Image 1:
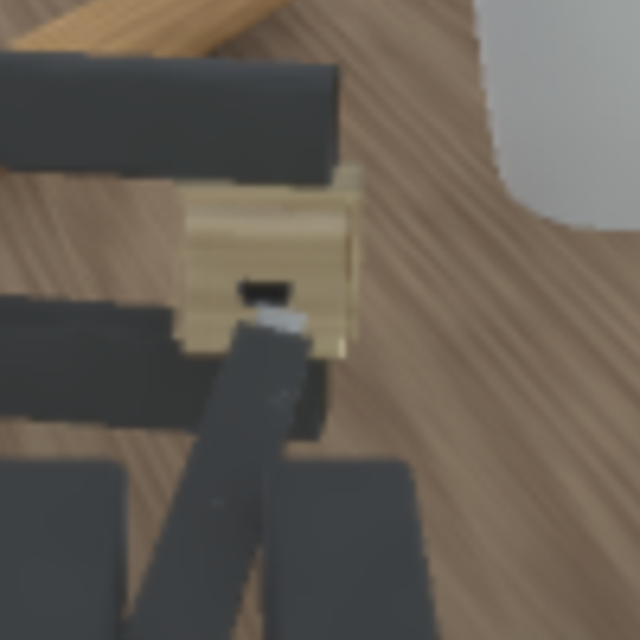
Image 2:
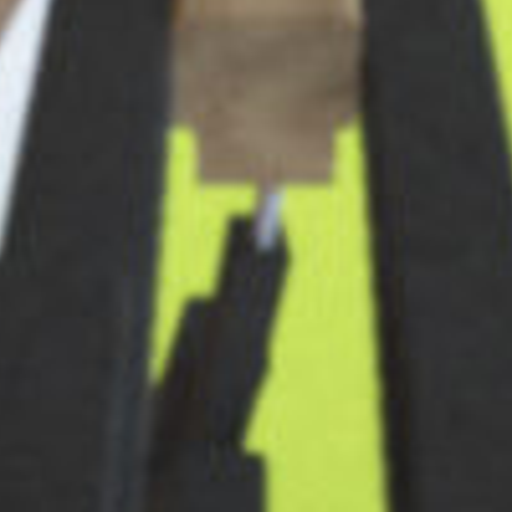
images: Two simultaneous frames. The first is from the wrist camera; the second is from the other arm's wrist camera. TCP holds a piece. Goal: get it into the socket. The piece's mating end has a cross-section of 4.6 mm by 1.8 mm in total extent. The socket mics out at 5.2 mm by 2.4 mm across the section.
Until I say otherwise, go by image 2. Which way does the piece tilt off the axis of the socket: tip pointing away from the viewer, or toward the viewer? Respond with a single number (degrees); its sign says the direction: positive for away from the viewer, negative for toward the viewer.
6
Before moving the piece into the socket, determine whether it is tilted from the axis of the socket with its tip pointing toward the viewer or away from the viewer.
Away
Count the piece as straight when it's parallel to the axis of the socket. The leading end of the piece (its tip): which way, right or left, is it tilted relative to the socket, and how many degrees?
Right, 9°
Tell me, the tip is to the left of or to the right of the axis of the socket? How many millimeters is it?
Right, 0.7 mm
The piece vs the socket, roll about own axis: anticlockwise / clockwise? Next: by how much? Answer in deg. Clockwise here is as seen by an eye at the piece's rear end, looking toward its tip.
Hard to tell from this view: probably between 29° clockwise and 4° anticlockwise. A closer look or another angle would help.
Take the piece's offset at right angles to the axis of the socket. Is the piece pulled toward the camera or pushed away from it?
pushed
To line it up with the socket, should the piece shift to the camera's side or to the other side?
the camera's side
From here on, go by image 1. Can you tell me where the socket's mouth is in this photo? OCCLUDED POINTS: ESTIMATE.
[264, 294]
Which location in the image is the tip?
[282, 317]
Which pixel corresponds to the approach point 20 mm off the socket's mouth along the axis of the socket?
[258, 358]
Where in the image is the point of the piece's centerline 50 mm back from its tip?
[187, 612]
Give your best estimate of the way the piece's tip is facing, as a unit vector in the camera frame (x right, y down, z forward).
[0.21, -0.26, 0.94]
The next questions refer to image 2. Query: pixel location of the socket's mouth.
[265, 131]
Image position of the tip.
[271, 180]
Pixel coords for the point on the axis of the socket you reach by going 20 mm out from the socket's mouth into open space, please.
[264, 253]
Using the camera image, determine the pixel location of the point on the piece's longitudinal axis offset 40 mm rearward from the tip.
[219, 413]
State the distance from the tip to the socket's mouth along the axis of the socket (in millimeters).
9.8 mm
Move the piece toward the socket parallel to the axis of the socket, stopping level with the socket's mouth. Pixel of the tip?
[272, 117]
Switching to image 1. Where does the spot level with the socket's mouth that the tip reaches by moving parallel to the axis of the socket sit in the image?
[284, 288]
